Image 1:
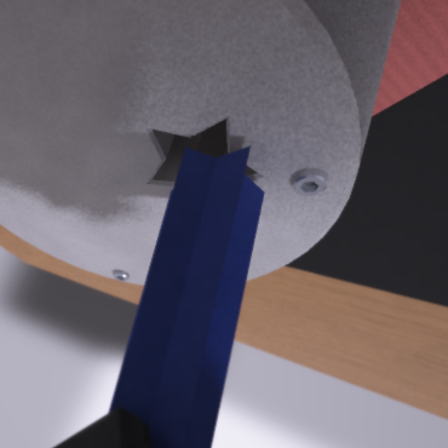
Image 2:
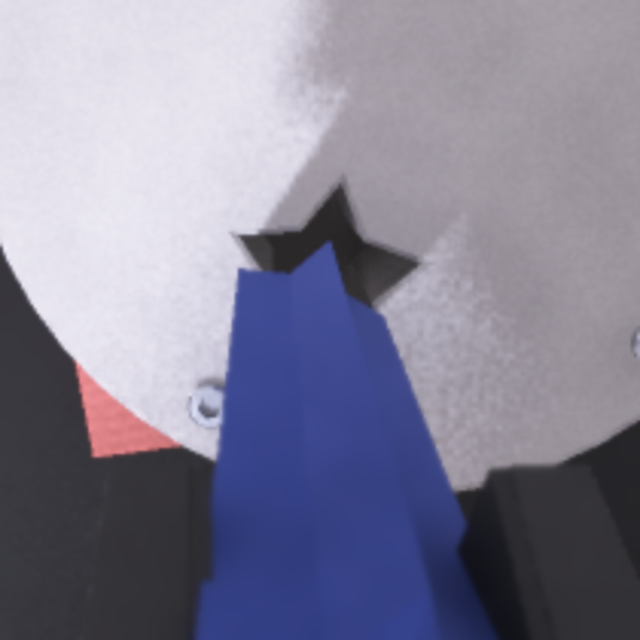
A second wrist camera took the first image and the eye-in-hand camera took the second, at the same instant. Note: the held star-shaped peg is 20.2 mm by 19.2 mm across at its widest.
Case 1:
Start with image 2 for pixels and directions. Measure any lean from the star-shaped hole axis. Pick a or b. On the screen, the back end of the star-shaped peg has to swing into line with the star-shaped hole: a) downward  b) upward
b
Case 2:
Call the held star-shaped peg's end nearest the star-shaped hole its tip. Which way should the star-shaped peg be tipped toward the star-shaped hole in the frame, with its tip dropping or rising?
dropping
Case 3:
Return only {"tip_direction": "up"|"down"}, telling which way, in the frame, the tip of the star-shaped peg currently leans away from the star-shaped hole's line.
{"tip_direction": "up"}
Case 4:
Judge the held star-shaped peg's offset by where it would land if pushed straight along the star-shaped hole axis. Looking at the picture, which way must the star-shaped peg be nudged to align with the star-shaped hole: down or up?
Up
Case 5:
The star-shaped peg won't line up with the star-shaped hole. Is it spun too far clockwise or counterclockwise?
It's spun 10° too far clockwise.
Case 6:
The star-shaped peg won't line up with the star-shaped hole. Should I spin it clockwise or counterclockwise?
Spin it 10° counterclockwise.
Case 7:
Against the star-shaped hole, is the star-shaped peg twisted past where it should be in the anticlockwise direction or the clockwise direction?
clockwise
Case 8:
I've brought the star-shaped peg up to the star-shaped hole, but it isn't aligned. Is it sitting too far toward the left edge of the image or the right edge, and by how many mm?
The left edge, 2.9 mm
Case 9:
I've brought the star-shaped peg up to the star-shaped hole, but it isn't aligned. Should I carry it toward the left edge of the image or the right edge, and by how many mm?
The right edge, 2.9 mm
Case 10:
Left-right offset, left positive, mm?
2.9 mm
